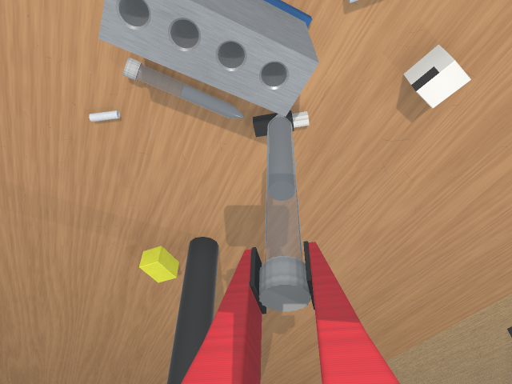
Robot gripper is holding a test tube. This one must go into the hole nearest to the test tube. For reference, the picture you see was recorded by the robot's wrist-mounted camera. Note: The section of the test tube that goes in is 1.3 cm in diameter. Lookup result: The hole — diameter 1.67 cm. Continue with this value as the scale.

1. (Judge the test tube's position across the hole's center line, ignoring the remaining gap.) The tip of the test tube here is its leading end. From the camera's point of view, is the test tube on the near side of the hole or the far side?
The far side.
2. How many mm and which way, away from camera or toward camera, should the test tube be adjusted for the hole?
2 mm toward the camera.
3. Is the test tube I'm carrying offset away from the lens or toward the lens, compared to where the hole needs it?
It's offset away from the lens.
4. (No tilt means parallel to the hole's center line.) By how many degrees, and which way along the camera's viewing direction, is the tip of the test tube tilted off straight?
2° away from the camera
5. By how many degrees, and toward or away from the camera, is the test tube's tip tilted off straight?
2 degrees, away from the camera.
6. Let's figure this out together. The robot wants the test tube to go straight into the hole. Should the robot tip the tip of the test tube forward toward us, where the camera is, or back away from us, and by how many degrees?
Forward toward us, 2 degrees.
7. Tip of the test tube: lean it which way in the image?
Left
